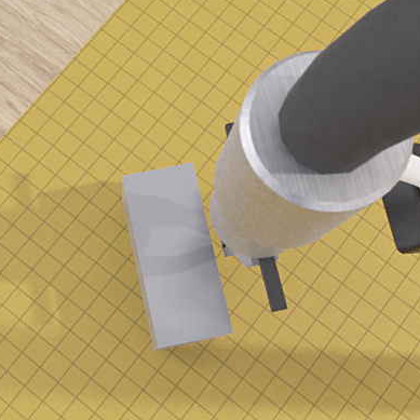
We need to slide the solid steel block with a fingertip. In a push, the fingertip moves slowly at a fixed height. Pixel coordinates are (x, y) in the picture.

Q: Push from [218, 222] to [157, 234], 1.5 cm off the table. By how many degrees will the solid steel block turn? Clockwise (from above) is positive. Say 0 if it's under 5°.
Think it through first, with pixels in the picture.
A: In the picture, it goes mostly left.
The center of mass is at [172, 260].
The push's line passes above the center of mass.
Pushing left, above the center of mass, turns it counterclockwise.
Answer: -20
